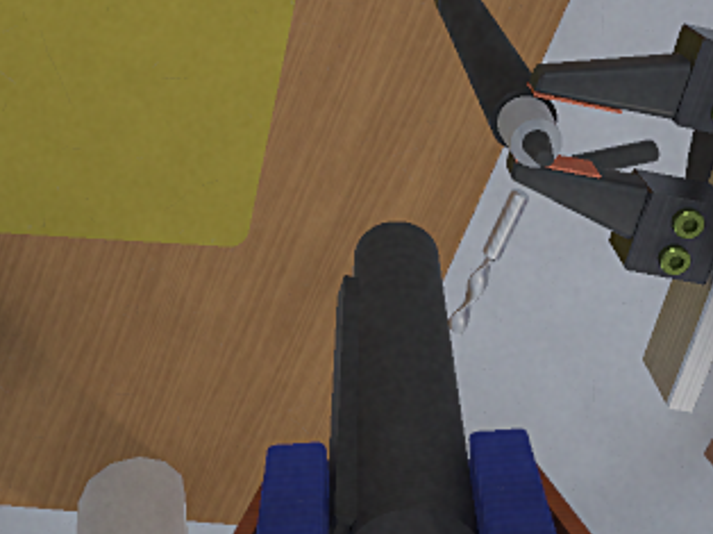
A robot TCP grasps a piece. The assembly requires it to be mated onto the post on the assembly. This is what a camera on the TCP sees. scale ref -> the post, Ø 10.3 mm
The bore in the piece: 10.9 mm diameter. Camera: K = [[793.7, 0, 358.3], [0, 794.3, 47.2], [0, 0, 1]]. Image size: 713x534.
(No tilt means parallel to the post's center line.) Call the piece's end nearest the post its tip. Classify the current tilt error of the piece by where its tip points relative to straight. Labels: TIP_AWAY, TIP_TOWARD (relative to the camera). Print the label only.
TIP_TOWARD
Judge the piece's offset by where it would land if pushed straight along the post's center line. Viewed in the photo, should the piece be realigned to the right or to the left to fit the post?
Right
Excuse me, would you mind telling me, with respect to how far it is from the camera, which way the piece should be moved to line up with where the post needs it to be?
Nearer the camera
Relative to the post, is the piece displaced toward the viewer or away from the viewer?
Away from the viewer
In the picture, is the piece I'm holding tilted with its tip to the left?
No
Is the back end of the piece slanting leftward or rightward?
It slants leftward.
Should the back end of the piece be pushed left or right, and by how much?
Right, 2.2°
